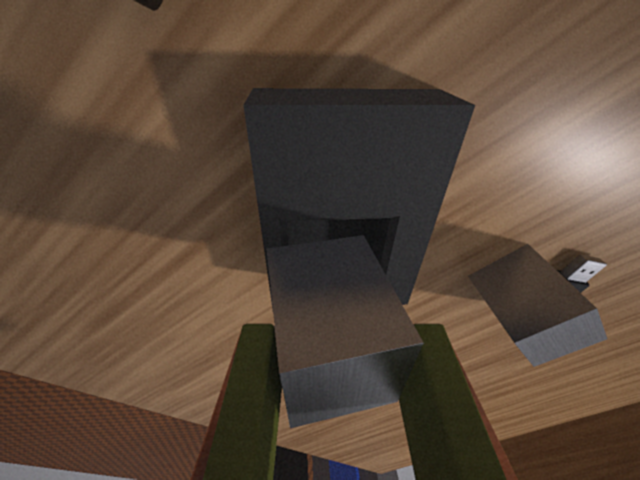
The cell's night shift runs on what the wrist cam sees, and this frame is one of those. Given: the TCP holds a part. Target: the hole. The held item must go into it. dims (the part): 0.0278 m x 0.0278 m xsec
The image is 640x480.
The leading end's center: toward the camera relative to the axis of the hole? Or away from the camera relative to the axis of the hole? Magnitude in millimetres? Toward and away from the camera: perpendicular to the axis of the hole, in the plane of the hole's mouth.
1 mm toward
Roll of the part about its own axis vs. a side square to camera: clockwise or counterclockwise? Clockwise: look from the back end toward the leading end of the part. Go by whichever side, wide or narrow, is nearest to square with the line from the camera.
clockwise
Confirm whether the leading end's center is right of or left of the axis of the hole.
left
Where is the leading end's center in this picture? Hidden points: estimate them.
(316, 276)
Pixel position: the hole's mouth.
(337, 262)
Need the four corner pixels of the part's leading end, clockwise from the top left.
(266, 248), (363, 235), (355, 297), (276, 311)
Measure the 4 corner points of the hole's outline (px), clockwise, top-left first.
(286, 225), (392, 221), (376, 291), (291, 296)
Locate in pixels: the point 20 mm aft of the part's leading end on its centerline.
(332, 331)
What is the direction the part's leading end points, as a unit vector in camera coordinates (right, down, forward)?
[-0.21, -0.61, 0.76]
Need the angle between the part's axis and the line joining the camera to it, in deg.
47
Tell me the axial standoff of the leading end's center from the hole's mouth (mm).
6
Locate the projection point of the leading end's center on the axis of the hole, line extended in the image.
(339, 274)
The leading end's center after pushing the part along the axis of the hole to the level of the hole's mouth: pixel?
(315, 263)
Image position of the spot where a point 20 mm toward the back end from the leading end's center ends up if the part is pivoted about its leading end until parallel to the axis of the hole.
(322, 332)
